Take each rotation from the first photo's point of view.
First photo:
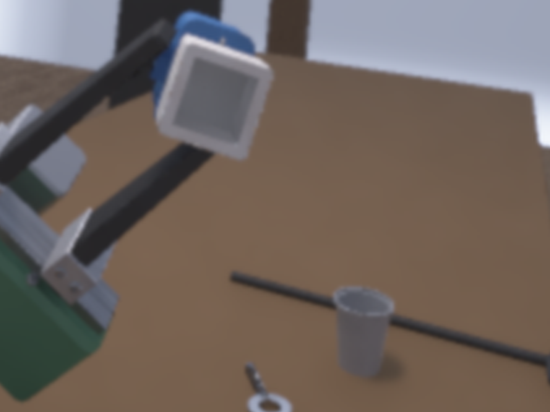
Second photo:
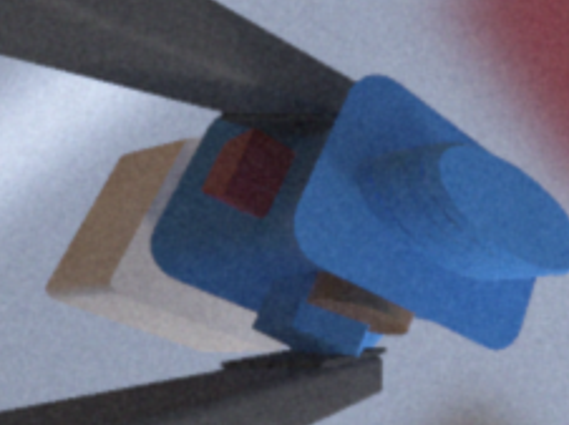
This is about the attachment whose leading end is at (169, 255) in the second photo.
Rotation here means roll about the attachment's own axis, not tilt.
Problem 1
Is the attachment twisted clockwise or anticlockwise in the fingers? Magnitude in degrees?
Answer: anticlockwise, 26 degrees
